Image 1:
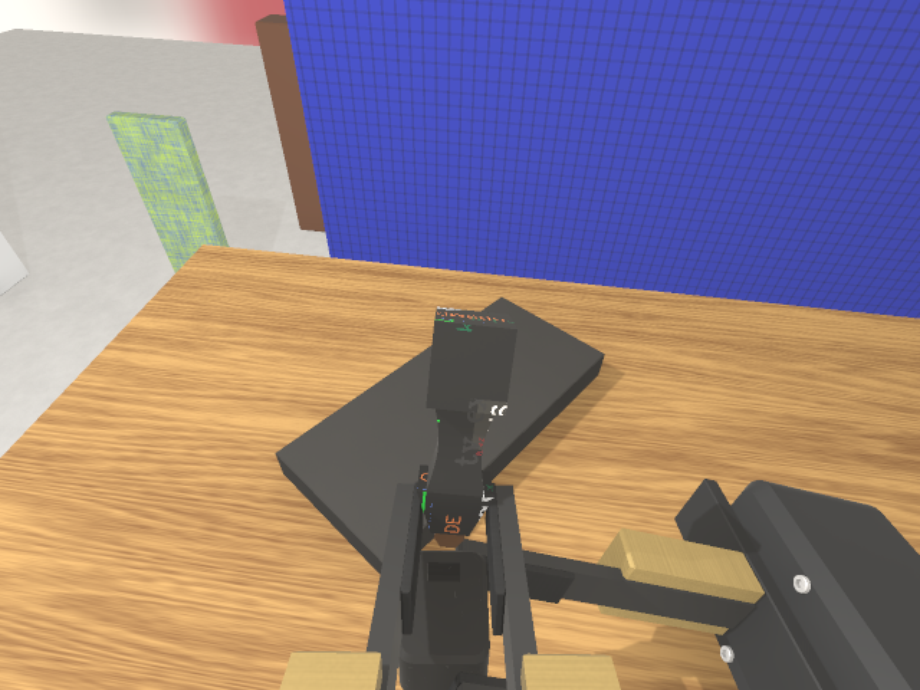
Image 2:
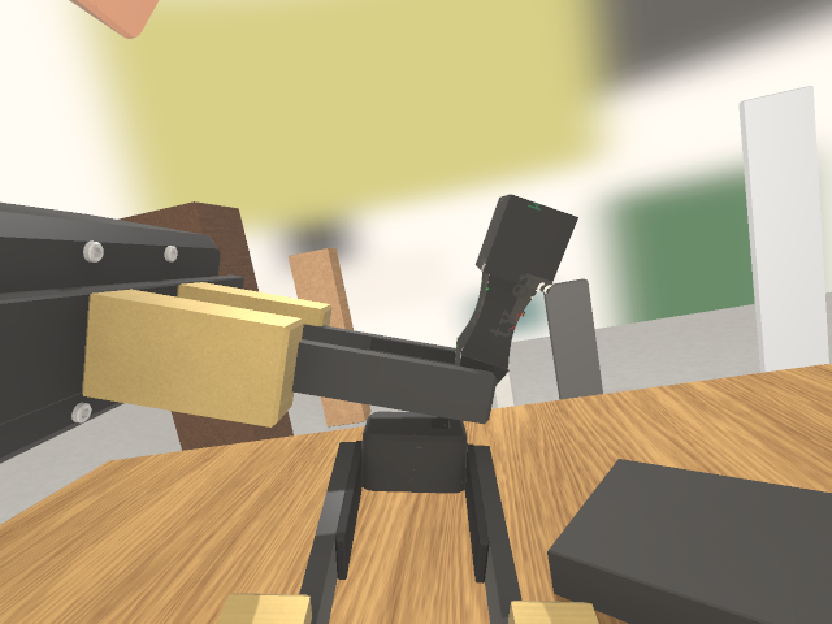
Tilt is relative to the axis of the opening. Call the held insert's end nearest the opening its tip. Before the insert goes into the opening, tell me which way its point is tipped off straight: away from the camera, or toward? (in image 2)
Away

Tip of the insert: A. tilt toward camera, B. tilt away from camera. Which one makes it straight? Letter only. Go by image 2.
A

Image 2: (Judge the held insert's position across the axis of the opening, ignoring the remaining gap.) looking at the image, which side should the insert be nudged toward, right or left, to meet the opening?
left

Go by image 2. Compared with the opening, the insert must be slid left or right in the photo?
Left

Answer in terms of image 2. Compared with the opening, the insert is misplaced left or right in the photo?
Right

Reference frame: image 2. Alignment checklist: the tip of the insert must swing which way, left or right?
right

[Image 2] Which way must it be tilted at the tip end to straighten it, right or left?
right
